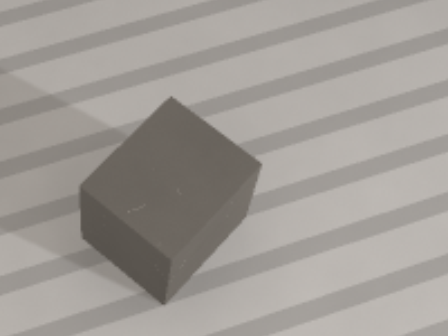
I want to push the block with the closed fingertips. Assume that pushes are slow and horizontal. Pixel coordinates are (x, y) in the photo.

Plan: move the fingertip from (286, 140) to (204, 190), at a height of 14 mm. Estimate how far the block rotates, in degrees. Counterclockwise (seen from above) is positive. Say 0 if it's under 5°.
0
